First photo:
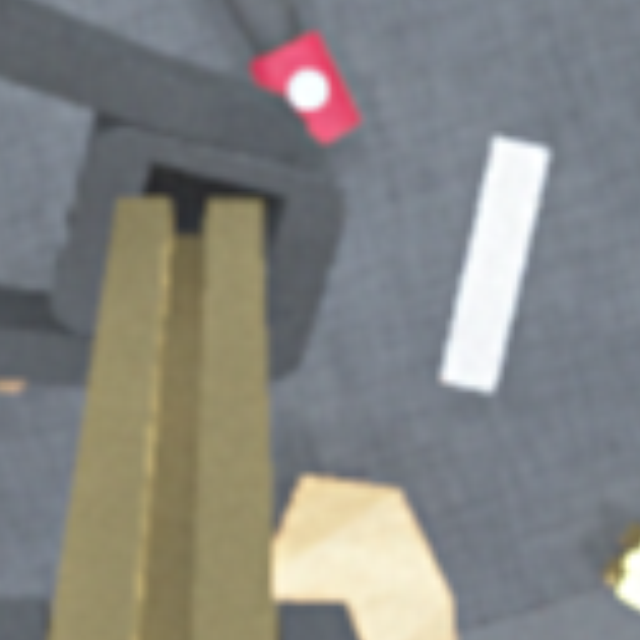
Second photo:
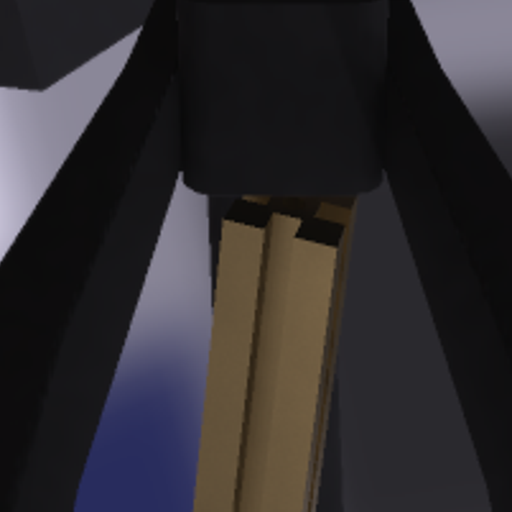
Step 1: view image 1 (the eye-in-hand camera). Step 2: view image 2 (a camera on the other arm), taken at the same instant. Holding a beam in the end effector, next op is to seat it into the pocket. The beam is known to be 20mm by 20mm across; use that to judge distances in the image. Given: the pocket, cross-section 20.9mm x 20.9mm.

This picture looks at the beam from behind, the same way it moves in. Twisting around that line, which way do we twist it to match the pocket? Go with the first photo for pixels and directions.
Clockwise.
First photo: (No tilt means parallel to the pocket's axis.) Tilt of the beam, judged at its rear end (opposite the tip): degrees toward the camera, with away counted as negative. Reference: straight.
-6°
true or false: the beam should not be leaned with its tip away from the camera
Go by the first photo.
false
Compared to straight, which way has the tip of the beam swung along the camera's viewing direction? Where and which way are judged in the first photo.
Toward the camera
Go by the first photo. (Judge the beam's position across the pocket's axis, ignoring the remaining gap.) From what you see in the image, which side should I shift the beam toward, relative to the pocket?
The right
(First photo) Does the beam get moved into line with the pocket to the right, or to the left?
right
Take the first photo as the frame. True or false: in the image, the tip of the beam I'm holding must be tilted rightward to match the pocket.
False
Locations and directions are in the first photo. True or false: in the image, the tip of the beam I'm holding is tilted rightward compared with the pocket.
True
